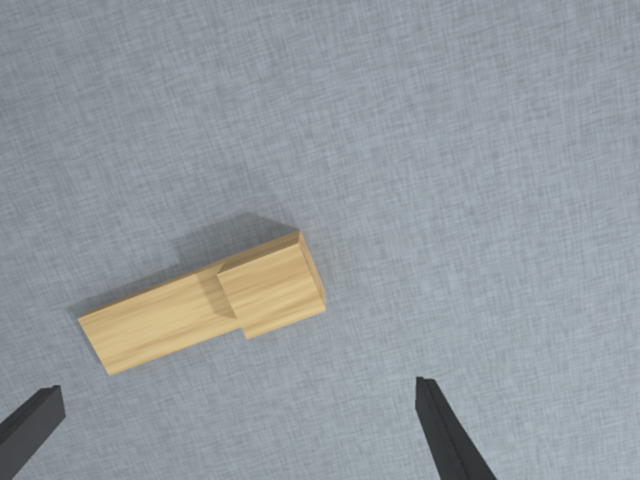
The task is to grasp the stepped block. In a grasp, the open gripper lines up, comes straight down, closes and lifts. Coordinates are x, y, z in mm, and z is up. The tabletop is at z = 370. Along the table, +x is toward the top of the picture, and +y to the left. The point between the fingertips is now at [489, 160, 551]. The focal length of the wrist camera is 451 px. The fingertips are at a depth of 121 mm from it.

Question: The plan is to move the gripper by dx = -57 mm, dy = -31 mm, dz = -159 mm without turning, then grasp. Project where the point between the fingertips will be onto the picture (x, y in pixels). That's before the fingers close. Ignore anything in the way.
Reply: [332, 330]

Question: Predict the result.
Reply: A finger hits the stepped block on the way in.

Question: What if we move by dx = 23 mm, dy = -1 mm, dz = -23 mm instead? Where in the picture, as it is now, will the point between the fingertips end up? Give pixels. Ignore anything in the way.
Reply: [253, 285]

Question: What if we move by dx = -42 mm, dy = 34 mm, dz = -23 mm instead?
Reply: [155, 467]

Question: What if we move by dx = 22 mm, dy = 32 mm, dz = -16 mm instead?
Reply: [136, 298]

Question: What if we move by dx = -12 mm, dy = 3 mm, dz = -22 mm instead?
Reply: [243, 389]

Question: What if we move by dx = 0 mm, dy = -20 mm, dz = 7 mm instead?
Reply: [312, 411]

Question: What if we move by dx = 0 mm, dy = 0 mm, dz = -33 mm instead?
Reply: [255, 339]
